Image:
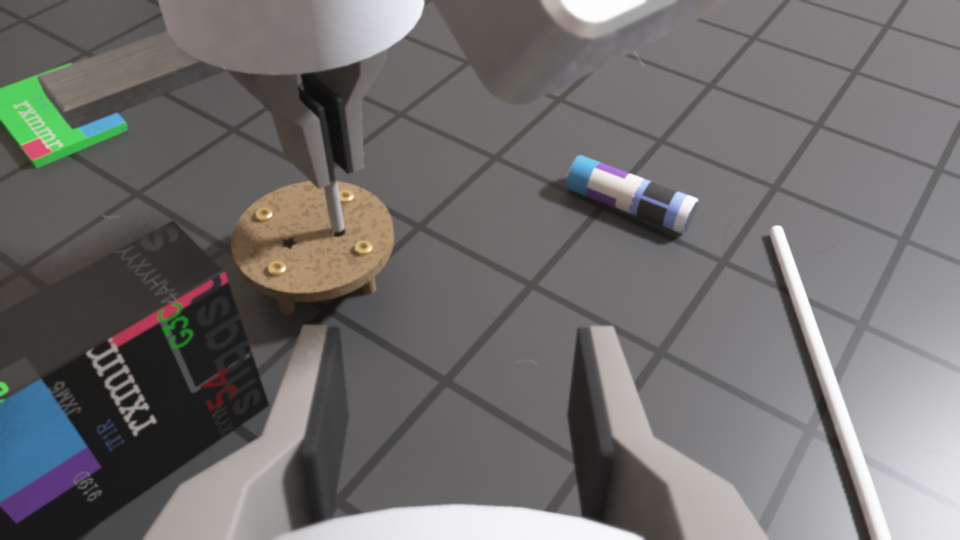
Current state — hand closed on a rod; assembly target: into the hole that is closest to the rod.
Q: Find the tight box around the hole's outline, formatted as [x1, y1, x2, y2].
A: [330, 226, 345, 237]
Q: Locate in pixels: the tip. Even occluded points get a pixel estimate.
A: (337, 227)
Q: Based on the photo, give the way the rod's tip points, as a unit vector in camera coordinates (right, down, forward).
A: [-0.01, 0.68, 0.73]
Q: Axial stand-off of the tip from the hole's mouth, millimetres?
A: 2 mm
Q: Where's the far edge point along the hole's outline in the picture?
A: (337, 226)
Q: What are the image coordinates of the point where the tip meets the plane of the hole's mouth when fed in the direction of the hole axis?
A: (338, 231)
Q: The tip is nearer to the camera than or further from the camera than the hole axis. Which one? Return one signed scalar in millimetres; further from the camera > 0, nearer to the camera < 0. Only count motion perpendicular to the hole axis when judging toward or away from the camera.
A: 0
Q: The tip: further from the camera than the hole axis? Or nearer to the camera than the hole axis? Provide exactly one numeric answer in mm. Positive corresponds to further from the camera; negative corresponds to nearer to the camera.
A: 0
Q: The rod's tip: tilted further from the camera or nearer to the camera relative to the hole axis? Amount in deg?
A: 0.0 degrees
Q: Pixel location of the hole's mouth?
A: (337, 231)
